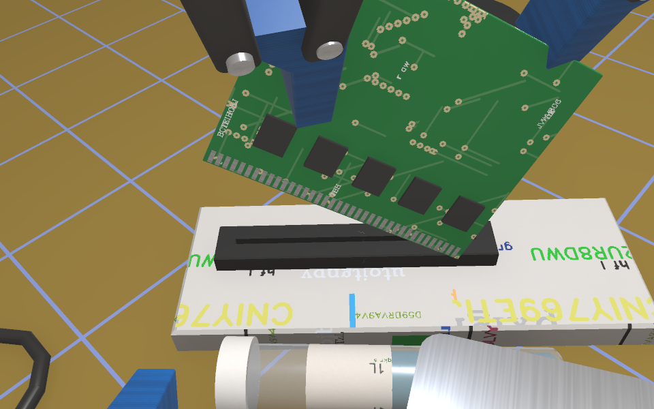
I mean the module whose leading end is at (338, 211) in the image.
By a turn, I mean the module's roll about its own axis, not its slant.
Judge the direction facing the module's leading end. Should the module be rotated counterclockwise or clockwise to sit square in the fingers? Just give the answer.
clockwise

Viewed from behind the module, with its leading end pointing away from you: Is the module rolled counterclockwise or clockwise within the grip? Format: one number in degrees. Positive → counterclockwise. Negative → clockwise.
-15

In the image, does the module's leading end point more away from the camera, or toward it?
away
